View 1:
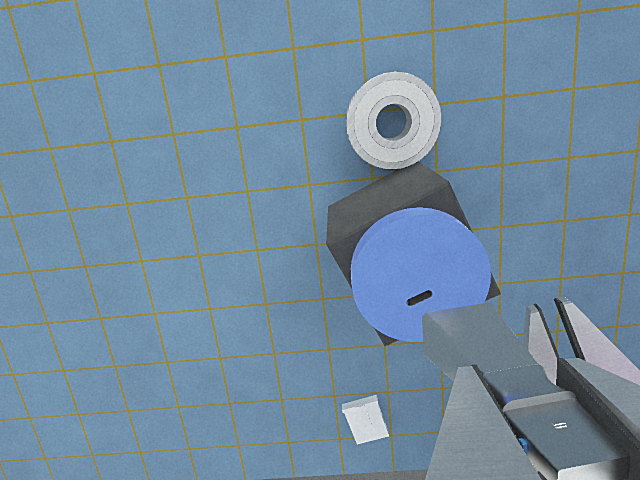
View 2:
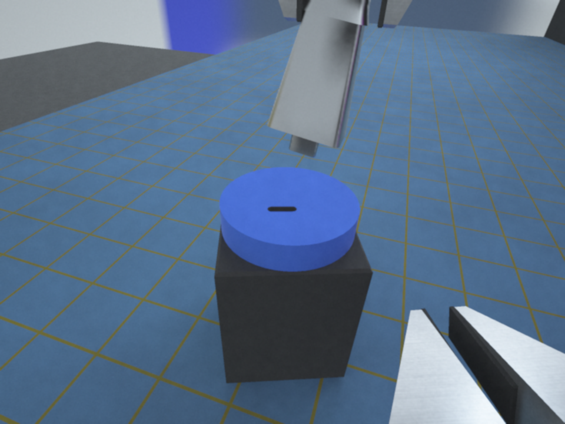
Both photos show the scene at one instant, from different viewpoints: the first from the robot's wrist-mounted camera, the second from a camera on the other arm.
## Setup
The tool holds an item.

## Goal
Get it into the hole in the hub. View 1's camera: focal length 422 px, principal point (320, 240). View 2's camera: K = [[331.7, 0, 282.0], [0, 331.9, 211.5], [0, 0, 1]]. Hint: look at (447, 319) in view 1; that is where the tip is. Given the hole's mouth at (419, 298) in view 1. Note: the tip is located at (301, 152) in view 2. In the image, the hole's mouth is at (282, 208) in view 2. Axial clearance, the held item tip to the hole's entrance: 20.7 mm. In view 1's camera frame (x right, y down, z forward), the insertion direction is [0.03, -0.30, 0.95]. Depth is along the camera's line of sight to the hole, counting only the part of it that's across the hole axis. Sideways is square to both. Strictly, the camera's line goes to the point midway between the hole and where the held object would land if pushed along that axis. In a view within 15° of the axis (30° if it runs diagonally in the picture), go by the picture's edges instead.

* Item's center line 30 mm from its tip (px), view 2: (328, 46)
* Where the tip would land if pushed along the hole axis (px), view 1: (432, 291)
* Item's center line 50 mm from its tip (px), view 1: (549, 426)
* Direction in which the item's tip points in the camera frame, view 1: [-0.11, -0.24, 0.96]
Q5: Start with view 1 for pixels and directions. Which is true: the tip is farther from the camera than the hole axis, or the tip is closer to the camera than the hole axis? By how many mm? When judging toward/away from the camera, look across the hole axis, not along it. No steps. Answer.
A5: 0 mm
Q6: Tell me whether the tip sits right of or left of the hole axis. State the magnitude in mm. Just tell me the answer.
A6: Right, 5 mm
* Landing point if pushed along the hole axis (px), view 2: (297, 208)
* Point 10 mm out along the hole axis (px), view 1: (425, 311)
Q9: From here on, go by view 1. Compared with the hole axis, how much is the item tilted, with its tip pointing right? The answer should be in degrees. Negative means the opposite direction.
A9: -9
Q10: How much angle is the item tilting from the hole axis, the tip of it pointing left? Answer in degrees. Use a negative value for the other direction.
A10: 9
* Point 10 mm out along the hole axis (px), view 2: (283, 183)
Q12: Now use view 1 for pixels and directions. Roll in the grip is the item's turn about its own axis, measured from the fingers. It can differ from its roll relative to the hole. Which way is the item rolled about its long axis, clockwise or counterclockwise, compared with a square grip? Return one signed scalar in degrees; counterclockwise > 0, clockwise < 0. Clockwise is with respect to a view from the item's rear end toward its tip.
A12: 0
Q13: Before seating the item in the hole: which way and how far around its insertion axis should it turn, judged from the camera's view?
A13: counterclockwise 22°
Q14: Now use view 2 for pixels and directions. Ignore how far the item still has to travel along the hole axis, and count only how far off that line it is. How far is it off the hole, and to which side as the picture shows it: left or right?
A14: 5 mm to the right
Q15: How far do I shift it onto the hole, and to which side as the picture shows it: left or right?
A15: 5 mm to the left
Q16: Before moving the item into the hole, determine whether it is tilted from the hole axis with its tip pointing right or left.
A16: Left
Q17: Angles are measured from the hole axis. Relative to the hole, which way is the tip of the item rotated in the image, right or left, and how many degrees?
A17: Left, 9 degrees
